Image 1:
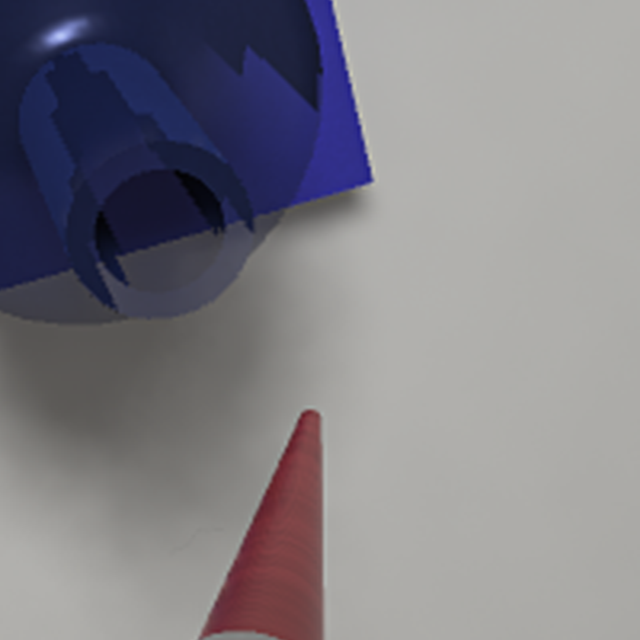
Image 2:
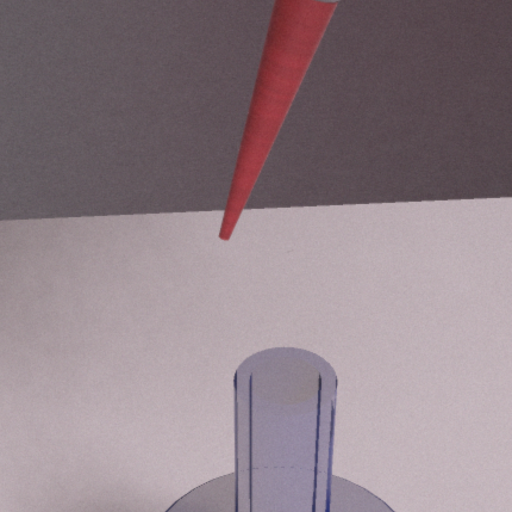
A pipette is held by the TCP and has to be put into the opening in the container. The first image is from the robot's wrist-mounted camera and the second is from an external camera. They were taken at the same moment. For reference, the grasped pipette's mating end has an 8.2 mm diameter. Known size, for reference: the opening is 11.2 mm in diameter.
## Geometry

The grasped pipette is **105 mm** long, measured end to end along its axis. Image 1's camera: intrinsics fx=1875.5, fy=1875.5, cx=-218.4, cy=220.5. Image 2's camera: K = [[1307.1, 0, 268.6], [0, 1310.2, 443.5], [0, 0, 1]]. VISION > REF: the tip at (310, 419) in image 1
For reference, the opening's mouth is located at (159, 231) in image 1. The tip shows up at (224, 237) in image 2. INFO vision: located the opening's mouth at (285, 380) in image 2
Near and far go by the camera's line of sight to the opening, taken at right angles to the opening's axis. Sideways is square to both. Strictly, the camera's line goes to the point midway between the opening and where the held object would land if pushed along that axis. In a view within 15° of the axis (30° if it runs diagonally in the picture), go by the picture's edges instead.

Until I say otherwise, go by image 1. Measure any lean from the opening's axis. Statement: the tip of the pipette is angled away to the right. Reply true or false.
true
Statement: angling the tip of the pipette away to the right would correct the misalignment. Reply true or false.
false
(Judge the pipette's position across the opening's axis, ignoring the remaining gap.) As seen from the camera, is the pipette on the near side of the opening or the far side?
far
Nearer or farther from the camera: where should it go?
nearer
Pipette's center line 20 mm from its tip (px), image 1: (283, 547)
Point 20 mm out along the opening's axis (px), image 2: (288, 276)
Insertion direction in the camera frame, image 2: [-0.01, 0.72, 0.70]
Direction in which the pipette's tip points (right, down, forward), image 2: [-0.31, 0.76, 0.57]
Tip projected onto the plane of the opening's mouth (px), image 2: (226, 356)
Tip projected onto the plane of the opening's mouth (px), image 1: (244, 314)
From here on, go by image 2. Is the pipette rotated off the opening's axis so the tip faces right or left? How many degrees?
18° left
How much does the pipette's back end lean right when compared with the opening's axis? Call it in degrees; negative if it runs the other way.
18
